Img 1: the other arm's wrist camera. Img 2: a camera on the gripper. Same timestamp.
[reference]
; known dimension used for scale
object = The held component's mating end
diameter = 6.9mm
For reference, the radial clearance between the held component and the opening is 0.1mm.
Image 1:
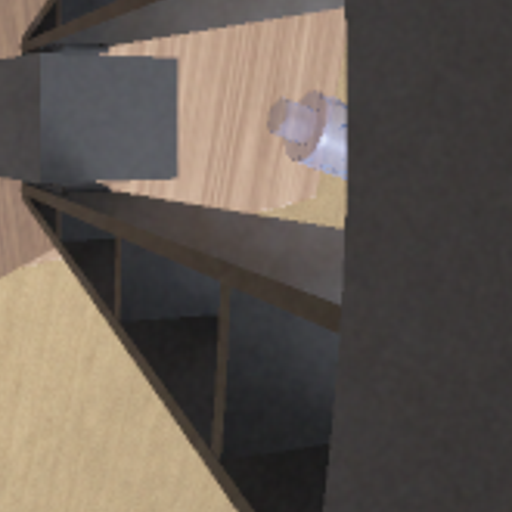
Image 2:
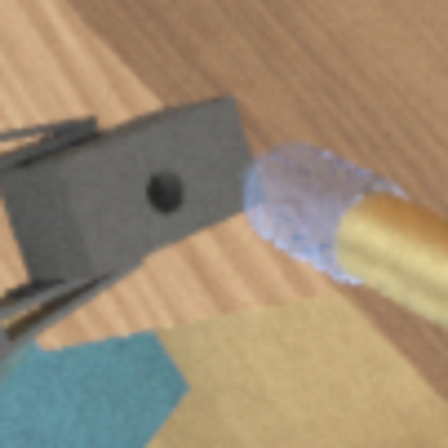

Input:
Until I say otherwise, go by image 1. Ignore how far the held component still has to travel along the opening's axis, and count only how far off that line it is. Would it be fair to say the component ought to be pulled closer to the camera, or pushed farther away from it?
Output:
pushed

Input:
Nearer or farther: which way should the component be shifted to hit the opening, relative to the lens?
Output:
Farther

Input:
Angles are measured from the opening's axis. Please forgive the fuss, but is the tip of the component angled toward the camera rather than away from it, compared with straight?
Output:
No

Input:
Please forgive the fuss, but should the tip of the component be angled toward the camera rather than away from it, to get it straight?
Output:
Yes

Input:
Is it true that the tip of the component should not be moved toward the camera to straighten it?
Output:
No

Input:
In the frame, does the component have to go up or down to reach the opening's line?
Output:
It has to go down in the frame.

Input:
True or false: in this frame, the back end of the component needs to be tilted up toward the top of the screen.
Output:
True
